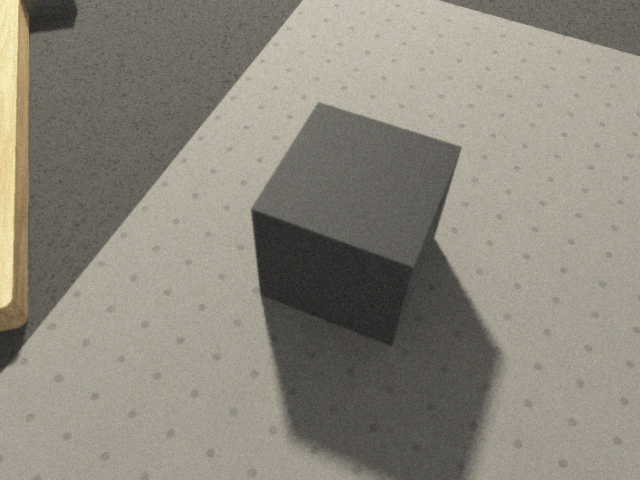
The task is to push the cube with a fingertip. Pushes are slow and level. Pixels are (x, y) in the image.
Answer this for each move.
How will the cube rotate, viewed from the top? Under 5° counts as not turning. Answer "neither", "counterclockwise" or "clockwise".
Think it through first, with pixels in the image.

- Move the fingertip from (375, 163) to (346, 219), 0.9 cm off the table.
Center of mass: (355, 225)
Looking along the push, its line passes 0.8 cm right of the center of mass.
Pushing on the right turns it counterclockwise.
Answer: counterclockwise
